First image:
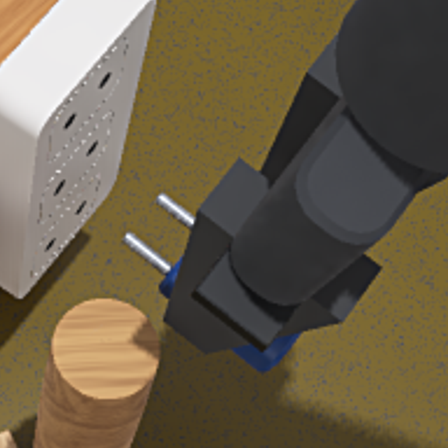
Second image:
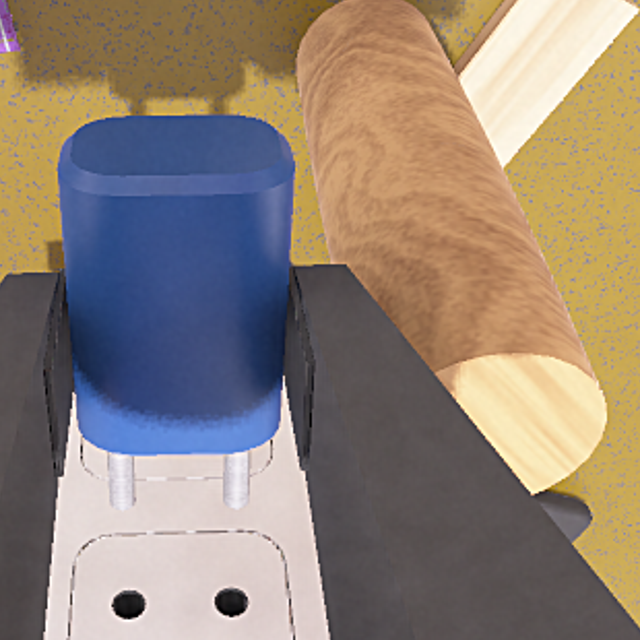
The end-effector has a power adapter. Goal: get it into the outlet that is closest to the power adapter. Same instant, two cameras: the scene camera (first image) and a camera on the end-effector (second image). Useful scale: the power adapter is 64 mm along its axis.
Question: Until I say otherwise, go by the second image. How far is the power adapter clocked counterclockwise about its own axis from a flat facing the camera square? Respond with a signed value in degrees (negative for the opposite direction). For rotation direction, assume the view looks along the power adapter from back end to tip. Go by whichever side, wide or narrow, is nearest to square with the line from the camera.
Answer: 0.6
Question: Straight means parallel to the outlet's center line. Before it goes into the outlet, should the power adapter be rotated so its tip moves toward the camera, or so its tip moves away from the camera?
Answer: It should be rotated so its tip moves away from the camera.
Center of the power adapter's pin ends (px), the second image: x=179, y=502
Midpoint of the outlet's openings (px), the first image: x=75, y=168
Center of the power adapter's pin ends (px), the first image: x=141, y=216
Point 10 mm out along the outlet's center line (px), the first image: x=99, y=184
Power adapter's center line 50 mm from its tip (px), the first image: x=260, y=309
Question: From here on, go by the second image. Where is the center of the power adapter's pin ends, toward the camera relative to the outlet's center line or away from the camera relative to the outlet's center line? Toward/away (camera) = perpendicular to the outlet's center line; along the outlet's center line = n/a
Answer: Away
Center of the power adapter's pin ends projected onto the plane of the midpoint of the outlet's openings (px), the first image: x=74, y=170
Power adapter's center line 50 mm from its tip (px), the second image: x=176, y=239
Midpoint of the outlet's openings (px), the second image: x=180, y=603
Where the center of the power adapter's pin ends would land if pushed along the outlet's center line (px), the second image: x=182, y=597
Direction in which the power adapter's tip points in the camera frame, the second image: [0.02, 0.84, 0.55]
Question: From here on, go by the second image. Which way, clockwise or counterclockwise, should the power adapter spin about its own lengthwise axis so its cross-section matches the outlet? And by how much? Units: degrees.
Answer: 0.0°
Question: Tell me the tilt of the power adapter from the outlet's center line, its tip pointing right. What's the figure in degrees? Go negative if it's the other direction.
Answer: -0.9
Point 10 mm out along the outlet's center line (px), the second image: x=179, y=571
